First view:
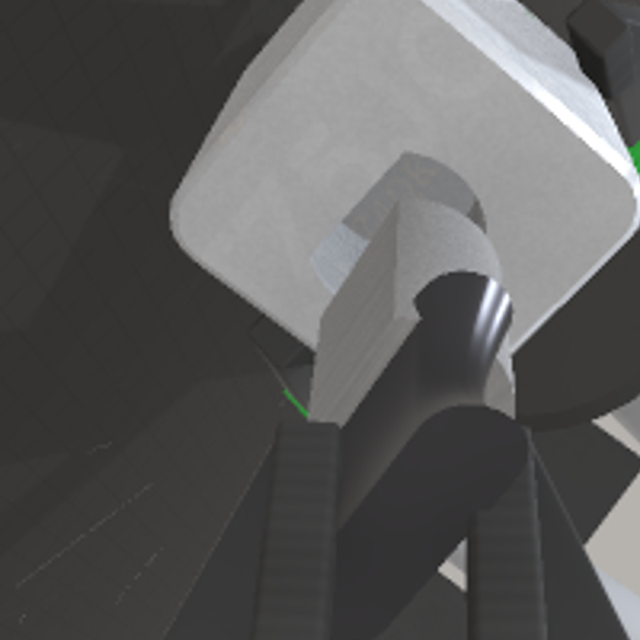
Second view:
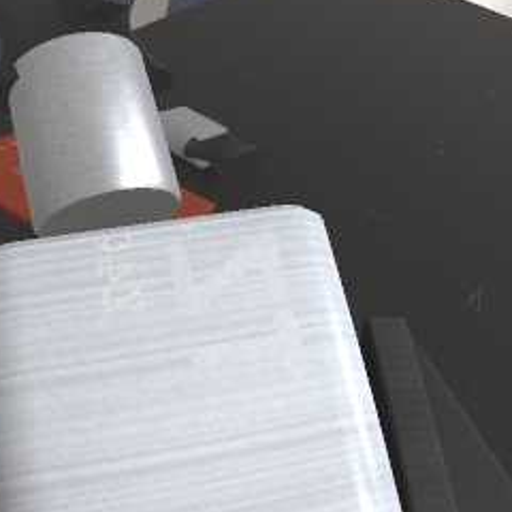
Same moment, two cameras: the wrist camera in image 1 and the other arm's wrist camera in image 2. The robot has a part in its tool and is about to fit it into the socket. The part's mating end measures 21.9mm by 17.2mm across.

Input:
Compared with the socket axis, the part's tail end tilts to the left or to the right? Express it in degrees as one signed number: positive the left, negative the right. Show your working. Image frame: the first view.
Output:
Leading end at (406, 278)
30 mm back along its center line: (402, 441)
If it were straight, that would be at (399, 417)
The difference has a component of 4.8 px to the right
At about 10.74 px/mm, that's 4.8 / 10.74 = 0.4 mm
Its tail end leans asin(0.4 / 30) = 1° that way, so its leading end points to the left
Final answer: -1

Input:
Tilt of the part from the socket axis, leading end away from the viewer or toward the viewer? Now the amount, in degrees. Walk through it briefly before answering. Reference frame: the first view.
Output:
Leading end at (406, 278)
30 mm back along its center line: (402, 441)
If it were straight, that would be at (399, 417)
The difference has a component of 25.4 px away from the viewer
At about 9.04 px/mm, that's 25.4 / 9.04 = 2.8 mm
Its tail end leans asin(2.8 / 30) = 5° that way, so its leading end points toward the viewer
Final answer: 5° toward

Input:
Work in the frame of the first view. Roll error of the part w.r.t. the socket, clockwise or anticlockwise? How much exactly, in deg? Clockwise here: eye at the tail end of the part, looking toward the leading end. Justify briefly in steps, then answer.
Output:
Across its leading end, its midline runs from (344, 247) to (466, 309)
Matched to the socket, that would run from (351, 238) to (458, 318)
So it's rolled about 10° anticlockwise
Final answer: 10° anticlockwise

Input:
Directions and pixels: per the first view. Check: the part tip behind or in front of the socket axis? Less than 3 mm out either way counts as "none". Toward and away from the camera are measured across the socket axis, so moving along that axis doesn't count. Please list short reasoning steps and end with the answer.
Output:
The first view: leading end at (406, 278), socket at (396, 237)
The second view: leading end at (109, 220), socket at (118, 290)
Let g be the gap along the axis, d the offset away from the first view's camera, and s the offset to the right in the first view
s ≈ 1.5 mm
In the first view it looks 4.7 mm out along the axis: 0.39 g + 0.92 d - 0.01 s = 4.7
In the second view it looks 10.1 mm out along the axis: 0.94 g + 0.23 d + 0.25 s = 10.1
Solving: g = 10.1 mm, d = 0.8 mm
Final answer: none
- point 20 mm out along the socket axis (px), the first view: (390, 310)
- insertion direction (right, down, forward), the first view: [0.04, -0.46, 0.89]
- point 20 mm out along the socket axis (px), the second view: (97, 168)
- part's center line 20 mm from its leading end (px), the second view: (81, 103)
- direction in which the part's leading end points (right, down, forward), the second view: [0.25, 0.91, -0.32]
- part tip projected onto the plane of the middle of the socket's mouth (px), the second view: (121, 286)
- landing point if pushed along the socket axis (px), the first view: (407, 243)
